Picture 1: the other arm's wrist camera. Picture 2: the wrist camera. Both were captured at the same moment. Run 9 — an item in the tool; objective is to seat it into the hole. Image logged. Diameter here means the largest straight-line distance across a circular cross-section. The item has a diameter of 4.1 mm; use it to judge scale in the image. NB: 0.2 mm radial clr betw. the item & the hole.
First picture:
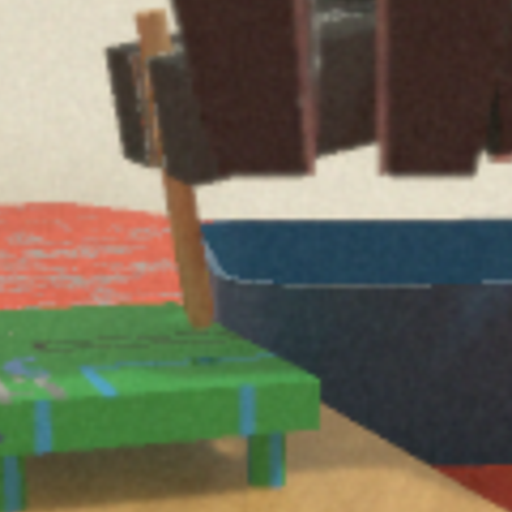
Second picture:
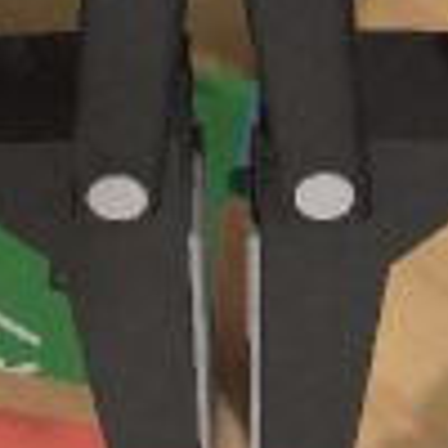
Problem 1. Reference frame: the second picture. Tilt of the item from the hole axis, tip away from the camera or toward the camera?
toward
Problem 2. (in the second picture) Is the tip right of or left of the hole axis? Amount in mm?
left, 0.4 mm
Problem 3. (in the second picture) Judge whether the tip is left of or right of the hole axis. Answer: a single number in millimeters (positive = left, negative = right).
0.4
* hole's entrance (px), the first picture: (205, 360)
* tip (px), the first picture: (201, 326)
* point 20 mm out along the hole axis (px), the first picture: (204, 215)
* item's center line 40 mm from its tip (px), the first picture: (153, 33)
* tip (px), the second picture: (235, 204)
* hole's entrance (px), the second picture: (245, 183)
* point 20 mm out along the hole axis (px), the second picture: (220, 270)
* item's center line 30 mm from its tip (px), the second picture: (231, 400)
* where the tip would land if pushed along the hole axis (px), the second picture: (241, 185)
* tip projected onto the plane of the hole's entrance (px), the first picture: (201, 360)
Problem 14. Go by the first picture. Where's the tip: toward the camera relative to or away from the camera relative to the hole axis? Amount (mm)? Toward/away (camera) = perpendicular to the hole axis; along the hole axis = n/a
away, 0.3 mm
